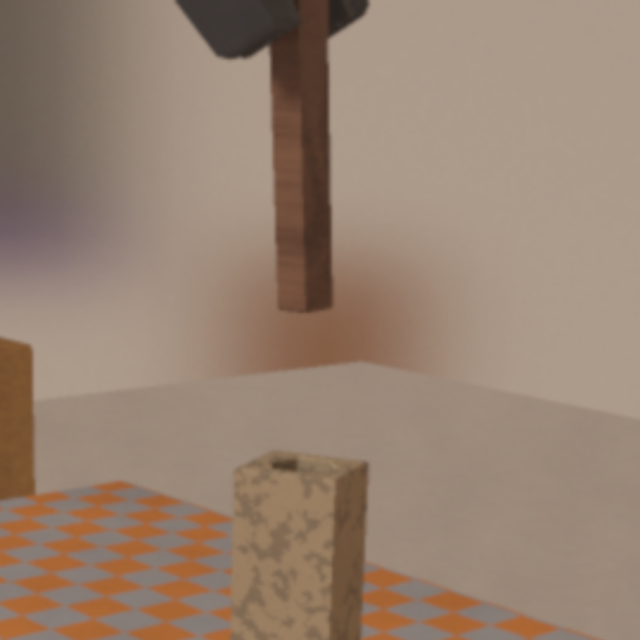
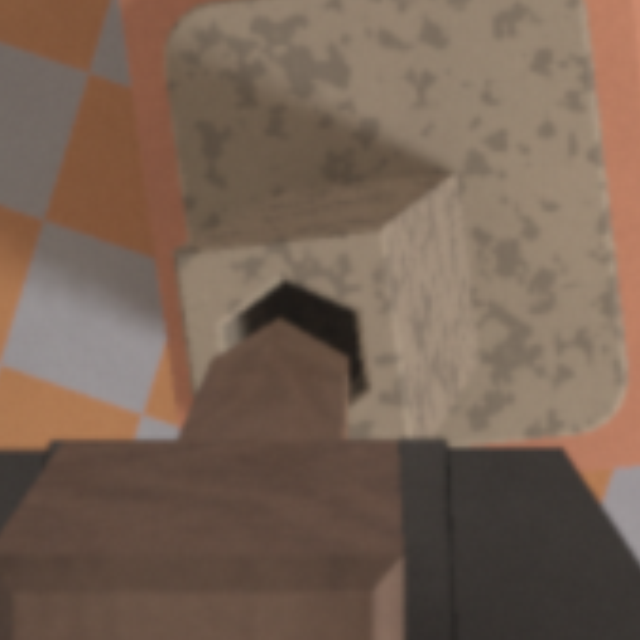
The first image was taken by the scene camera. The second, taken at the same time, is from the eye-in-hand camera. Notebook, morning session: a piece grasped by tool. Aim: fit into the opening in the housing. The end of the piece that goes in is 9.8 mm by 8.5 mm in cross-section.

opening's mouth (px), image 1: x=302, y=464
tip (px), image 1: x=305, y=306
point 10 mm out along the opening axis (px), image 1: x=304, y=403
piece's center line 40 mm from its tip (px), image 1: x=298, y=32
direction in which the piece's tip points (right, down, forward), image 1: [0.02, 0.92, 0.40]
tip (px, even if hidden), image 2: x=280, y=396
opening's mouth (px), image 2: x=293, y=357
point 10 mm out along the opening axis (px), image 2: x=269, y=378
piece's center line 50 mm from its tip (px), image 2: x=240, y=569
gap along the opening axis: 26 mm
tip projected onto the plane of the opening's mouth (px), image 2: x=339, y=339
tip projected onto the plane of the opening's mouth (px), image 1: x=299, y=469
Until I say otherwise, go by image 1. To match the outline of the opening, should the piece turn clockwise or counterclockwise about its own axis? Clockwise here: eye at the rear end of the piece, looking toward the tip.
counterclockwise
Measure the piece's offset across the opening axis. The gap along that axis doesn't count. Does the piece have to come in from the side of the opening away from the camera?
No
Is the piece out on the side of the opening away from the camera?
No
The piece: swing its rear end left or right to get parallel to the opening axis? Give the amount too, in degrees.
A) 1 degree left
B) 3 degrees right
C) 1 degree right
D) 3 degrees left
B
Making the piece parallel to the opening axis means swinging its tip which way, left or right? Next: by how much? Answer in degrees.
left, 3 degrees
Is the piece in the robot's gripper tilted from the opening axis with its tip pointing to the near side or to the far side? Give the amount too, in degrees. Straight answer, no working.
far side, 7 degrees
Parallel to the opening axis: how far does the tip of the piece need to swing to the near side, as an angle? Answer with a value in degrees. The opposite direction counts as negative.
+7
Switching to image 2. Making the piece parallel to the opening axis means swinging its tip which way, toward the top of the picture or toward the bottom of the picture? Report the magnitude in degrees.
0 degrees
